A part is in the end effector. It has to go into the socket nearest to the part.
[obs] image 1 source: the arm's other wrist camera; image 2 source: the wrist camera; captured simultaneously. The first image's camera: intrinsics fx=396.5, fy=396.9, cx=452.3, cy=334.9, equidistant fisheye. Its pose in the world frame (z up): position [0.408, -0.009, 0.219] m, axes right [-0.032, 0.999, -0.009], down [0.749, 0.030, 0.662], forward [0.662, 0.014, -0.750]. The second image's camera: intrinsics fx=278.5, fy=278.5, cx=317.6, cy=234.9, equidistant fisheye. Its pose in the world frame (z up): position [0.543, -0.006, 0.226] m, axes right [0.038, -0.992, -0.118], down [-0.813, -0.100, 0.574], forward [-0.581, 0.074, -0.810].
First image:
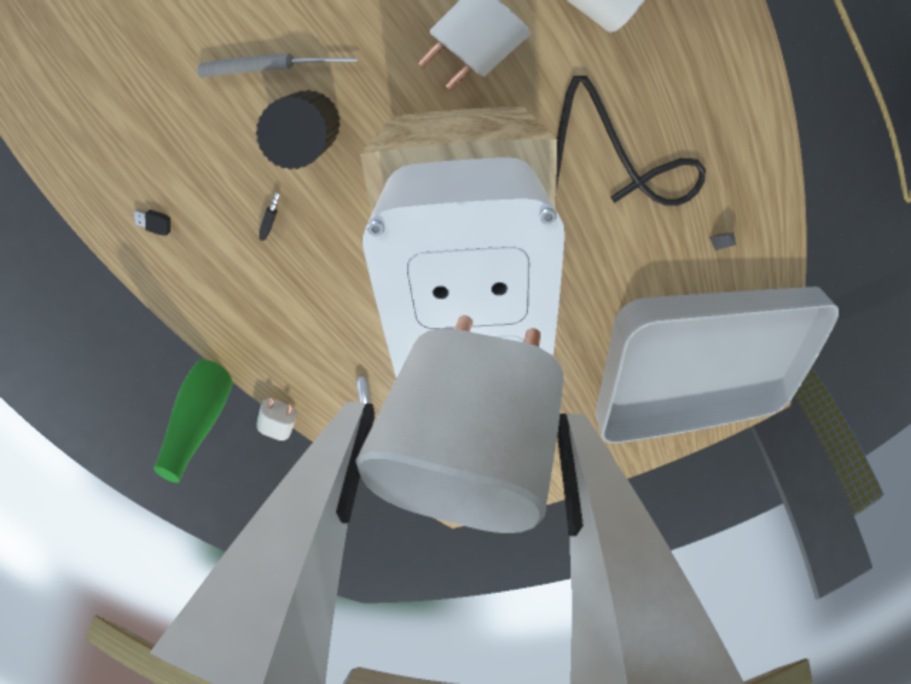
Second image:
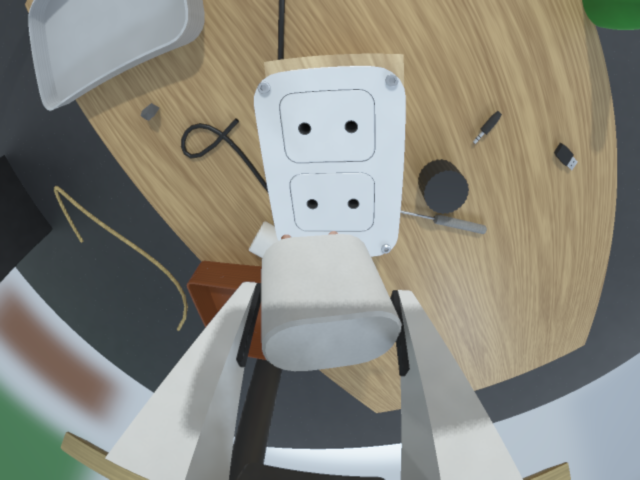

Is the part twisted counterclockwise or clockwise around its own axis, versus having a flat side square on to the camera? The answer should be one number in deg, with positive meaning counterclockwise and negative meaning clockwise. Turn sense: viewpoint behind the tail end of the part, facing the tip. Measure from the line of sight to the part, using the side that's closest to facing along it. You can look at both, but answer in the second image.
-10
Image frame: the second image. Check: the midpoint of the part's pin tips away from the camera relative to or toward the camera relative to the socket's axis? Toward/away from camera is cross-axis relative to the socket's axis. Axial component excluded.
Away
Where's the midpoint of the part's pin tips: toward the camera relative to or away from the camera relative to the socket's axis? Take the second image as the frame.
Away
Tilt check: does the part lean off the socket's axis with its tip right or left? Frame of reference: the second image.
Left
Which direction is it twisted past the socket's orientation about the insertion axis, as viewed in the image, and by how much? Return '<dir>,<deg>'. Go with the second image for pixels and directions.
clockwise,6
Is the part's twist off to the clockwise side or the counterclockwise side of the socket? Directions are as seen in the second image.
clockwise
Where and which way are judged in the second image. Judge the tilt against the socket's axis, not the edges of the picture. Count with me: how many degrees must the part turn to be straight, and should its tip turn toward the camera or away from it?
4 degrees, toward the camera.
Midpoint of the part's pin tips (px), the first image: (499, 326)
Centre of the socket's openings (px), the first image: (470, 290)
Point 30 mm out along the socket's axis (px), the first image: (472, 356)
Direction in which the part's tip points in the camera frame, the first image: [0.27, -0.65, 0.71]
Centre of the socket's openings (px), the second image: (332, 204)
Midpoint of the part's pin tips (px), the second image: (309, 236)
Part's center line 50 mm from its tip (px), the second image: (332, 340)
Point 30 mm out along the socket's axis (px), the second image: (326, 243)
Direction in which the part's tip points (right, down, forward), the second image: [-0.15, -0.56, 0.82]
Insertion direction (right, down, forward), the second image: [0.12, -0.57, 0.81]
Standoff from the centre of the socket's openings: 22 mm
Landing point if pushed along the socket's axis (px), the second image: (316, 209)
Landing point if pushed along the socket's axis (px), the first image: (493, 282)
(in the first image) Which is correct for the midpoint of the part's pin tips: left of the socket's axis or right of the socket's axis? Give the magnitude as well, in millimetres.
Right, 8 mm
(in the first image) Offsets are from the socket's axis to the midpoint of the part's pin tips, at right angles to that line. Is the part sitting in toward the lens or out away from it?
in
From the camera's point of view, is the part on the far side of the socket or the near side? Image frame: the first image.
The near side
